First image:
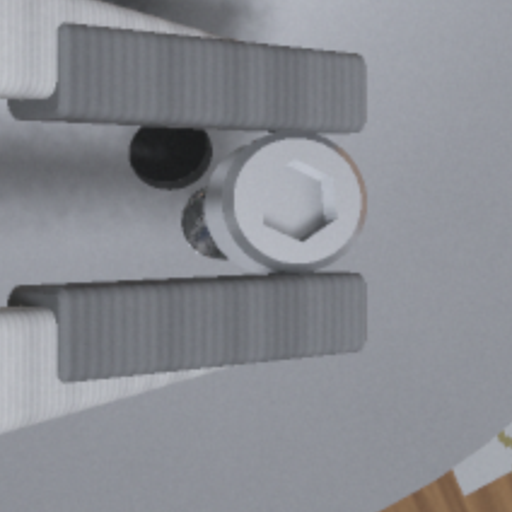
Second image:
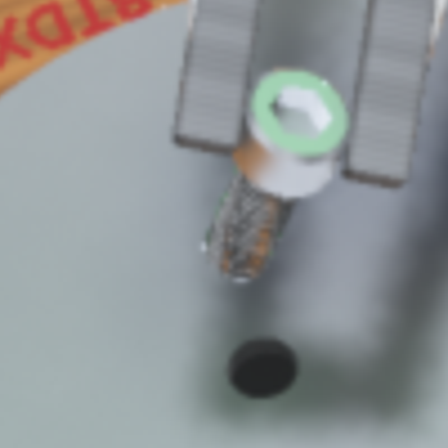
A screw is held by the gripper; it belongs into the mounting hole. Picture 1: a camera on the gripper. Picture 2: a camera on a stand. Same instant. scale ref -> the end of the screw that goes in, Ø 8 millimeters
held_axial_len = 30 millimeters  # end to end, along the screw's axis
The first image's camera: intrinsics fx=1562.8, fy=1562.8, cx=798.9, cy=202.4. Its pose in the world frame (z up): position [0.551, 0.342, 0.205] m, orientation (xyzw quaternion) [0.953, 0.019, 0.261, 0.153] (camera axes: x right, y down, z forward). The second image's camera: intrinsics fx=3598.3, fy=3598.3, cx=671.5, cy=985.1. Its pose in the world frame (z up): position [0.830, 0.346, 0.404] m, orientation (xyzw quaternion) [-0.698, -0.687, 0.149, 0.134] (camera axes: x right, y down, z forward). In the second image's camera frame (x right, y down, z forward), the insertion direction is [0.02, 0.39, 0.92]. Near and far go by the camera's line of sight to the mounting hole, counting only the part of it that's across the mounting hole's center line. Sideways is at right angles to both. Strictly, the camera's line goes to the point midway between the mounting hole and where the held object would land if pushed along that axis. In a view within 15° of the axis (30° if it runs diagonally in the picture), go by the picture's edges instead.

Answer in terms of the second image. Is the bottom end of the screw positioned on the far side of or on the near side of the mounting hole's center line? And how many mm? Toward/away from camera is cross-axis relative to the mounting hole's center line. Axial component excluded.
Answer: Near side, 0.8 mm
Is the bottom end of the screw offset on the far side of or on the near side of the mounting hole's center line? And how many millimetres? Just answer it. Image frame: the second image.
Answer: Near side, 0.8 mm
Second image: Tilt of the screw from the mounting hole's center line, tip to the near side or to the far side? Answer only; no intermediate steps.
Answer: Far side
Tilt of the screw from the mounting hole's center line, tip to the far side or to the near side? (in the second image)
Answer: Far side
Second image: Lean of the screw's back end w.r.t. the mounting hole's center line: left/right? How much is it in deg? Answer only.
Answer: Right, 20°
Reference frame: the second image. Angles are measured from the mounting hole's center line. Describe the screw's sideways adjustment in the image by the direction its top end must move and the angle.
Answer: Left, 20°
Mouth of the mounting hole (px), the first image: (171, 152)
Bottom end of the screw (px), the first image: (220, 222)
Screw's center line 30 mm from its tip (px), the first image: (297, 201)
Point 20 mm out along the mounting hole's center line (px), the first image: (202, 205)
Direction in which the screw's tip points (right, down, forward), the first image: [-0.53, 0.07, 0.84]
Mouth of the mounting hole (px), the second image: (262, 368)
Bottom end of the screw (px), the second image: (235, 251)
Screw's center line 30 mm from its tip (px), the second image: (299, 113)
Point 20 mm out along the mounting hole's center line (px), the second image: (241, 277)
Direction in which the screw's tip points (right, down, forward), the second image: [-0.35, 0.34, 0.88]
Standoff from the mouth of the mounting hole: 26.3 mm
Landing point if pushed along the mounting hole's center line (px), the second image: (263, 373)
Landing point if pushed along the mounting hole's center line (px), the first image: (177, 151)
